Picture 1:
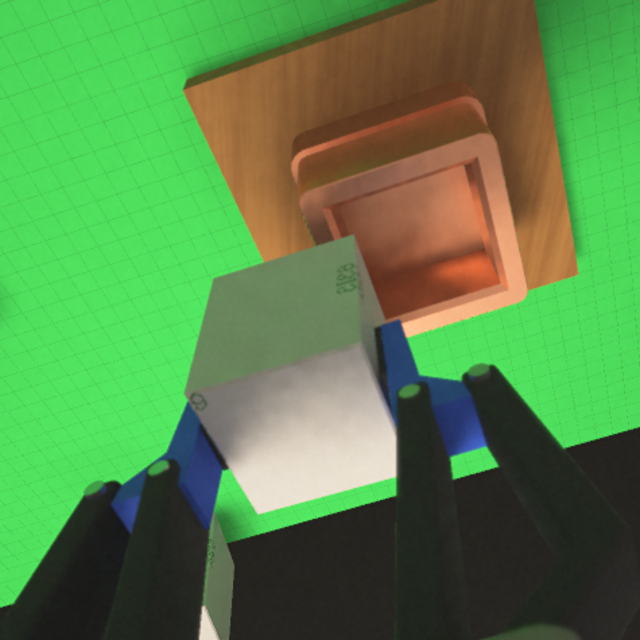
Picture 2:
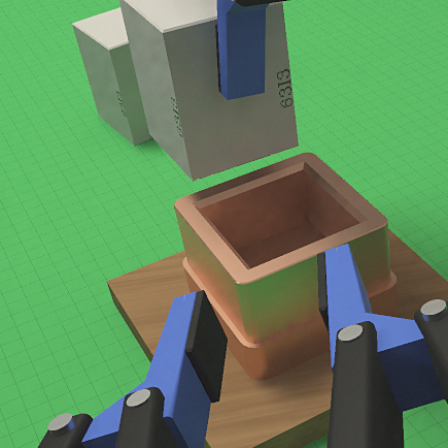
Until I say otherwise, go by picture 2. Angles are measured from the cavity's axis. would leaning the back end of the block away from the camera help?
no

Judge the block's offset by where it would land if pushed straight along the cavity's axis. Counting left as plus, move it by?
-15.4 mm

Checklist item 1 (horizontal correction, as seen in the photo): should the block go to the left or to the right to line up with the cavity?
Right

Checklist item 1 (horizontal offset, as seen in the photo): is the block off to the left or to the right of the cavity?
Left

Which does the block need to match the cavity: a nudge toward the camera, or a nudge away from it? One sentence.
It needs a nudge toward the camera.

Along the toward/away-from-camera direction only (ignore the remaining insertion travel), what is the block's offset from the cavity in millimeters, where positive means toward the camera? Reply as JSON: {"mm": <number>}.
{"mm": -34.1}

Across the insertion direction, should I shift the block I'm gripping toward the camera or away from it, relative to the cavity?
I should shift it toward the camera.
